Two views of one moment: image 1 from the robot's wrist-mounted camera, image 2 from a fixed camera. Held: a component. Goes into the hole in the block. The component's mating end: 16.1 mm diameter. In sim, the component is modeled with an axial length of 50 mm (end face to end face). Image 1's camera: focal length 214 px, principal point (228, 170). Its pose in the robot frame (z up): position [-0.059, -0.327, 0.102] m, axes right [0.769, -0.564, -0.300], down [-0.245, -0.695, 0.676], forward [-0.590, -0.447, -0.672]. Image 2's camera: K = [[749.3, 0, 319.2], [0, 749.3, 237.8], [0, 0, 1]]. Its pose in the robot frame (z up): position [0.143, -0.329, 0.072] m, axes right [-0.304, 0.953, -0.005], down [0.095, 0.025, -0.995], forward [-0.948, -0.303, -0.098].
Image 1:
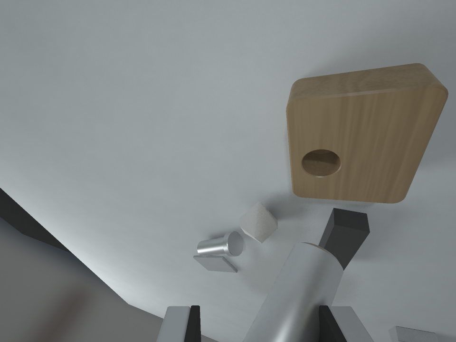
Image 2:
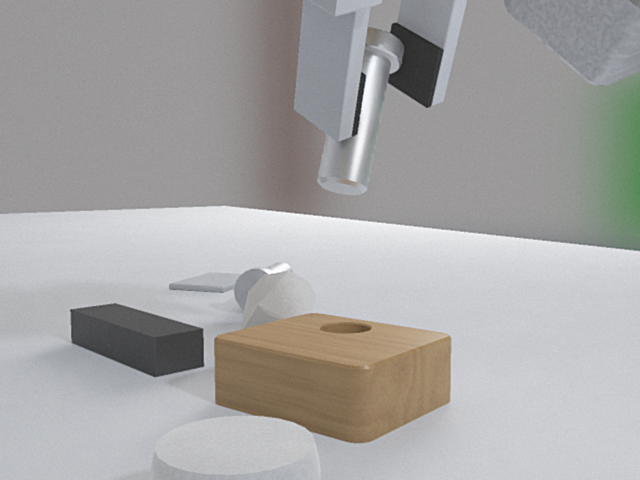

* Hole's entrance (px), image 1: (320, 164)
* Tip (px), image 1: (318, 256)
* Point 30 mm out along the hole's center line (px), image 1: (319, 217)
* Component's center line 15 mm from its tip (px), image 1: (299, 298)
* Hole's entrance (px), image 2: (345, 327)
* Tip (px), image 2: (341, 188)
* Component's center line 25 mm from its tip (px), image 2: (356, 114)
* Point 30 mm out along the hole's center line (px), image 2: (345, 234)
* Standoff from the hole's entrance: 44 mm
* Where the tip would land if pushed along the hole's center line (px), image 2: (341, 326)
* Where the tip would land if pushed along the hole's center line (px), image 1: (319, 167)
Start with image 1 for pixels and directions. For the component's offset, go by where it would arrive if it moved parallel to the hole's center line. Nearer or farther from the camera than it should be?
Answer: farther
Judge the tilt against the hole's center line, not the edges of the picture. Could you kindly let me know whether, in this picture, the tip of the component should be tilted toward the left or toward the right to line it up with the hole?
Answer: The tip should be tilted toward the left.
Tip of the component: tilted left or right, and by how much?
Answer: Right by 19.4°
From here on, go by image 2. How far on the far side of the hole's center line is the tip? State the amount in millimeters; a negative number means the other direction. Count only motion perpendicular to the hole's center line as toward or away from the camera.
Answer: 1
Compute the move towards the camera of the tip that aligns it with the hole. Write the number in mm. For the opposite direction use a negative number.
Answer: 1
